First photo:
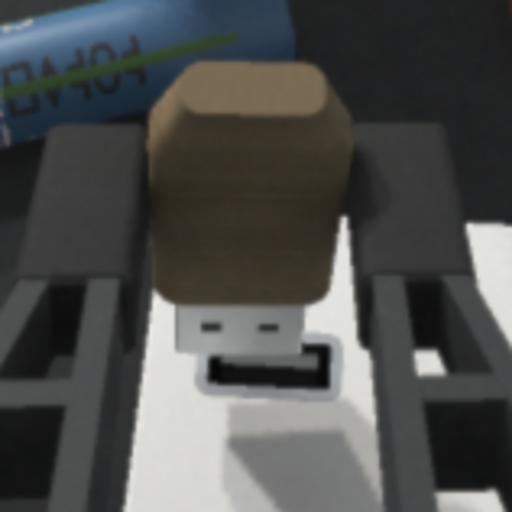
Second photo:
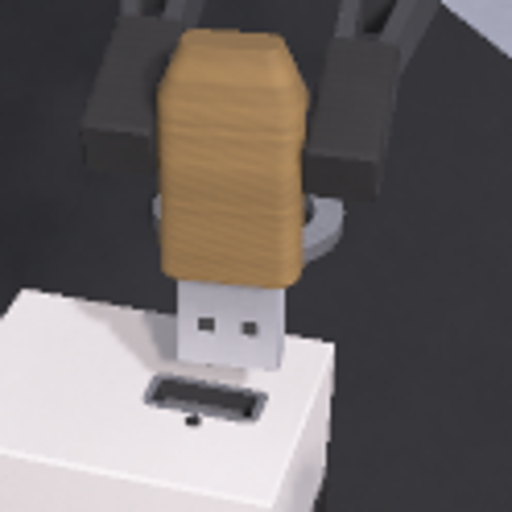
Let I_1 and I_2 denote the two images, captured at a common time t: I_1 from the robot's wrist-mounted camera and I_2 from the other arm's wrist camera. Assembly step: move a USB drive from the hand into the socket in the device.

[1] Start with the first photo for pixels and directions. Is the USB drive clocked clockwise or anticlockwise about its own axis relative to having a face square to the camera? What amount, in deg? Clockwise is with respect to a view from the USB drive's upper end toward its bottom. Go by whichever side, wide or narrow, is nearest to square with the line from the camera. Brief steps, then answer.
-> Across its bottom, its midline runs from (176, 332) to (300, 333)
Square to the camera, that would run from (176, 330) to (300, 336)
So it's rolled about 3° anticlockwise
Answer: anticlockwise, 3°
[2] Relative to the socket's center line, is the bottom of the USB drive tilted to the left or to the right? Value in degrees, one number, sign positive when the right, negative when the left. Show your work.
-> Bottom at (238, 333)
30 mm back along its center line: (249, 163)
If it were straight, that would be at (236, 162)
The difference has a component of 13.2 px to the right
At about 12.32 px/mm, that's 13.2 / 12.32 = 1.1 mm
Its upper end leans asin(1.1 / 30) = 2° that way, so its bottom points to the left
Answer: -2
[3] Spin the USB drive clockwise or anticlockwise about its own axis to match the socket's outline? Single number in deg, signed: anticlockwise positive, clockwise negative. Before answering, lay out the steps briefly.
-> Across its bottom, its midline runs from (176, 332) to (300, 333)
Matched to the socket, that would run from (176, 328) to (300, 337)
So it's rolled about 4° anticlockwise
Answer: -4
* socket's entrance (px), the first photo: (269, 364)
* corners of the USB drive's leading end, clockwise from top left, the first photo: (177, 311), (299, 312), (300, 355), (175, 355)
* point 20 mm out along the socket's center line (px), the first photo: (271, 264)
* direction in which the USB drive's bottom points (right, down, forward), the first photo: [-0.07, 0.69, 0.72]
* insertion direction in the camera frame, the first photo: [-0.03, 0.69, 0.72]
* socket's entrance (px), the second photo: (205, 398)
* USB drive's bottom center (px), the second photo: (231, 357)
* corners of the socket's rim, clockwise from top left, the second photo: (161, 378), (259, 396), (249, 419), (149, 400)
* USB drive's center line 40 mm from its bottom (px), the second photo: (231, 43)
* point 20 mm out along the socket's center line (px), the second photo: (209, 255)
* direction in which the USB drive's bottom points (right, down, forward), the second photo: [0.01, 0.87, 0.50]
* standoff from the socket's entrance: 6.5 mm
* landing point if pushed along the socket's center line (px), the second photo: (229, 402)
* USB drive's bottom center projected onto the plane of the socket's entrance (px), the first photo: (239, 363)
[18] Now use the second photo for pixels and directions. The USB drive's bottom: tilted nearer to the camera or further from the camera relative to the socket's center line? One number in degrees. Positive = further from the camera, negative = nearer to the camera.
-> -1
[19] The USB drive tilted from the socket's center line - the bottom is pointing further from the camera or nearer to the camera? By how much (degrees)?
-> nearer, 1°
